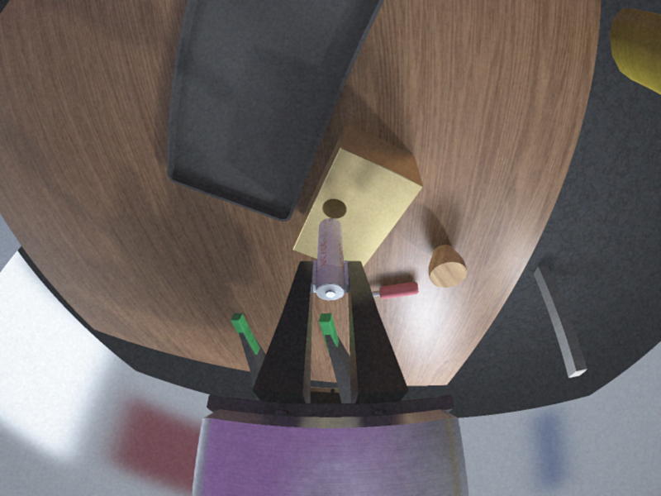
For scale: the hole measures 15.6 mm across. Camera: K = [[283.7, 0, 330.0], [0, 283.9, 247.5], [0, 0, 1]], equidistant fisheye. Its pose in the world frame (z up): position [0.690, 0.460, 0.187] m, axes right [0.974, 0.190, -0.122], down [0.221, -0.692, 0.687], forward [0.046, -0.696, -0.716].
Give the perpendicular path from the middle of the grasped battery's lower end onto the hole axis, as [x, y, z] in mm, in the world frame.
[0.0, 5.7, 0.0]

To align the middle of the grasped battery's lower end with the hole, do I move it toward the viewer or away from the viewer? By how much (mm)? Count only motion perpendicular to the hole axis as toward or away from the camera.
5.7 mm toward

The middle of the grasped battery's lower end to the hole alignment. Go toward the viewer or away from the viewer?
Toward

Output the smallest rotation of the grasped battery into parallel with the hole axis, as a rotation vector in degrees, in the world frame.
[1, -7, 0]

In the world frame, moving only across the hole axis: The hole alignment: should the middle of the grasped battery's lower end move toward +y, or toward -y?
+y

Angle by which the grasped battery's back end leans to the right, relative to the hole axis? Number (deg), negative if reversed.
7
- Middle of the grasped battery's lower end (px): [330, 226]
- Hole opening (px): [334, 208]
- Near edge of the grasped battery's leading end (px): [332, 217]
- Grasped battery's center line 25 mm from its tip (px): [330, 256]
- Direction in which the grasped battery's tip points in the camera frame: [0.00, -0.69, 0.72]
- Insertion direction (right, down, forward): [0.12, -0.69, 0.72]
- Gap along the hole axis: 11.3 mm
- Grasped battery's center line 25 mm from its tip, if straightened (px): [324, 255]
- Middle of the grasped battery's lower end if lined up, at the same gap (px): [332, 219]
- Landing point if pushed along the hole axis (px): [332, 215]
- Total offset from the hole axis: 5.7 mm
